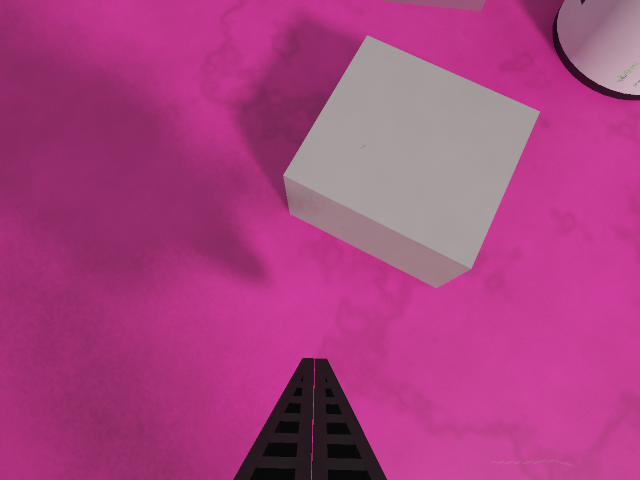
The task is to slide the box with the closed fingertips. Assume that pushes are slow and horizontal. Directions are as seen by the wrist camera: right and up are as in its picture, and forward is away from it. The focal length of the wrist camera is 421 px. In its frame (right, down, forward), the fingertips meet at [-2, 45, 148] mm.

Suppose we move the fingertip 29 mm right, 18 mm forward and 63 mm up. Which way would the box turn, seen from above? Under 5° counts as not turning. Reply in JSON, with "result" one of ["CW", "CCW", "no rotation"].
{"result": "no rotation"}

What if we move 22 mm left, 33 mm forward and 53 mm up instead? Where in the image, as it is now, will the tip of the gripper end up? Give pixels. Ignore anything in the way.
[264, 220]

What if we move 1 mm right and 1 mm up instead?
[318, 364]

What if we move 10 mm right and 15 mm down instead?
[342, 409]

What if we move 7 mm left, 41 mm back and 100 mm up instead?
[284, 21]

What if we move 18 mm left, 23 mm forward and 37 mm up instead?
[270, 259]

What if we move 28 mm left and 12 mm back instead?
[228, 378]

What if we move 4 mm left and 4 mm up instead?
[303, 356]
